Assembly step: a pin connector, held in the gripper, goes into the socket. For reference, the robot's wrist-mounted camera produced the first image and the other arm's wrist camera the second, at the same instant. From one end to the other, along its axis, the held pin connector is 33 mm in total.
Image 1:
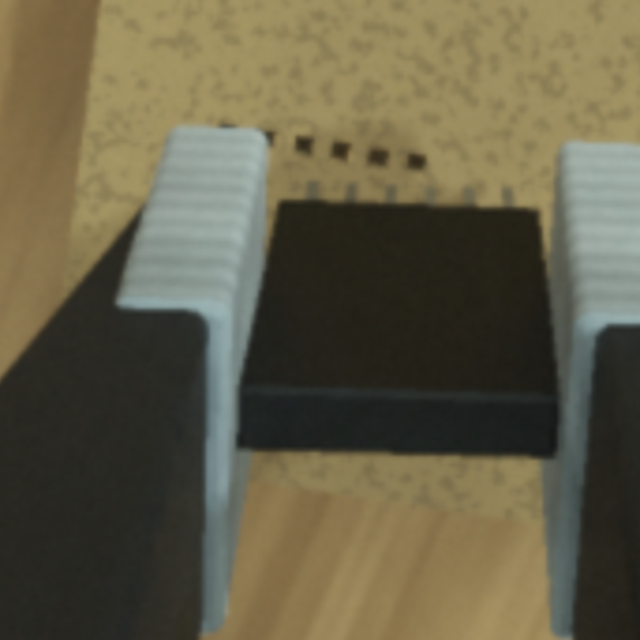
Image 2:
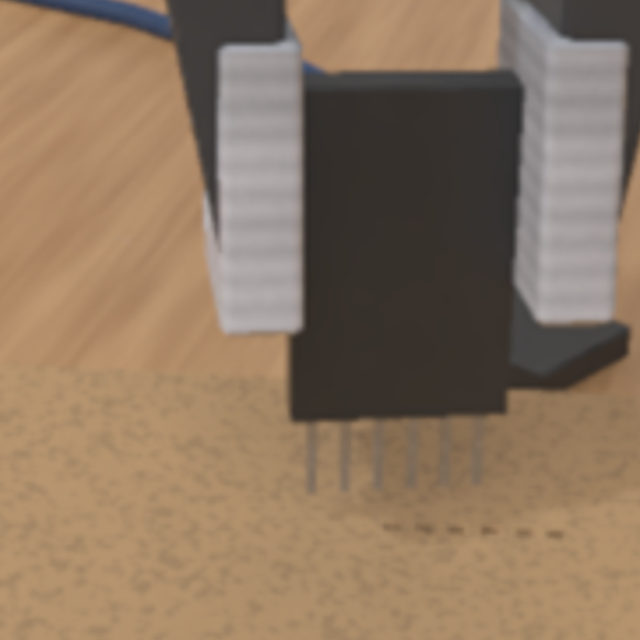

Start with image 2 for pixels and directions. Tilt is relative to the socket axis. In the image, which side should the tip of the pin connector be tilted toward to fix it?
Left
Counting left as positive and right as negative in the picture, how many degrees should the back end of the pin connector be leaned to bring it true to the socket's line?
-3°
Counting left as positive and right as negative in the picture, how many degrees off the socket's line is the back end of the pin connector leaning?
3°
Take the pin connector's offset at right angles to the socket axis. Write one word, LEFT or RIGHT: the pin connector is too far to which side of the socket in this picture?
LEFT
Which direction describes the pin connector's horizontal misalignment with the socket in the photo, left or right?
Left
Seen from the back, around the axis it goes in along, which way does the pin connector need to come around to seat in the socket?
Clockwise
